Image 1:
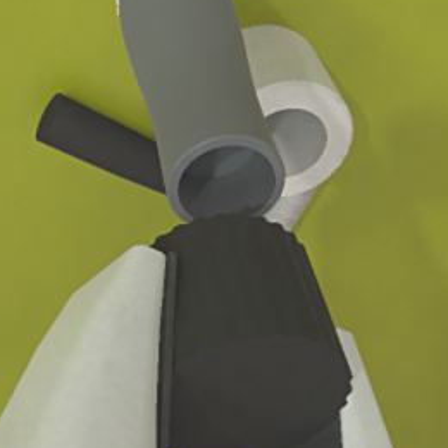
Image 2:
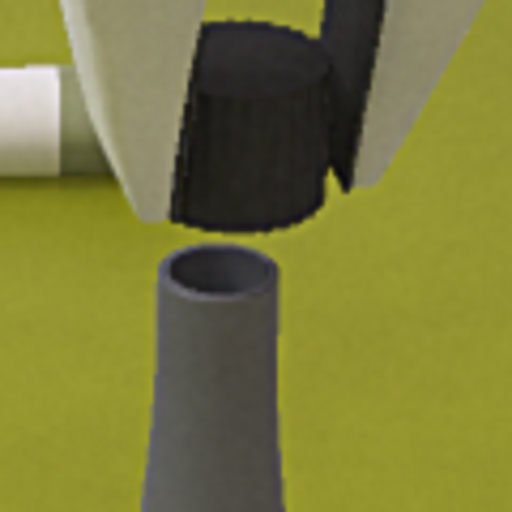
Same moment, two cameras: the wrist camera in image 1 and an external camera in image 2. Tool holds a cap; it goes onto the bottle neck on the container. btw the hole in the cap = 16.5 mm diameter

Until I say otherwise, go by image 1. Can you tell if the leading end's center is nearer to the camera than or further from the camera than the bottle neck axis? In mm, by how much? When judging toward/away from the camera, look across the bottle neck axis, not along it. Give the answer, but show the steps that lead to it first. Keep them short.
Image 1: leading end at [218, 285], bottle neck at [227, 186]
Image 2: leading end at [236, 193], bottle neck at [218, 270]
Let g be the gap along the axis, d the offset away from image 1's camera, and s the offset to the right in image 1
s ≈ -3.8 mm
In image 1 it looks 10.3 mm out along the axis: 0.63 g + 0.78 d + 0.02 s = 10.3
In image 2 it looks 8.8 mm out along the axis: 0.88 g - 0.15 d + 0.44 s = 8.8
Solving: g = 12.5 mm, d = 3.2 mm
So: Further, 3.2 mm
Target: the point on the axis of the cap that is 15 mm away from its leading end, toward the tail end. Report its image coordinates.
[244, 390]
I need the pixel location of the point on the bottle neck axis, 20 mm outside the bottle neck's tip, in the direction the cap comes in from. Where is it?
[261, 305]
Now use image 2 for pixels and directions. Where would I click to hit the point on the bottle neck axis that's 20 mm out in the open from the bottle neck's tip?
[222, 115]
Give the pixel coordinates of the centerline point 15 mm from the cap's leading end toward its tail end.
[240, 74]
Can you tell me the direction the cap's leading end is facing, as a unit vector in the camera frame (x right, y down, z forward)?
[0.00, 0.86, 0.51]
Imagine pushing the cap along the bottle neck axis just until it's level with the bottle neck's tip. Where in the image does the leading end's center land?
[234, 289]
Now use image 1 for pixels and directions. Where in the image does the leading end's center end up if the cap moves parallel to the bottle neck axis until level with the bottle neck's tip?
[202, 214]
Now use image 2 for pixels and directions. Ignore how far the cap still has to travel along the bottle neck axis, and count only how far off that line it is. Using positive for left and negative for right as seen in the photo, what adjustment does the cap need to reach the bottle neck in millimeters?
+1.9 mm
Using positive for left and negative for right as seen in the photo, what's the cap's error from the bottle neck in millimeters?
-1.9 mm
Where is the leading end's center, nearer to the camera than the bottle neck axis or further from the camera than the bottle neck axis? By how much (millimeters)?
Nearer, 4.7 mm
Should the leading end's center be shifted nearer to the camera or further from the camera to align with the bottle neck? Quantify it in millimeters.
Further, 4.7 mm
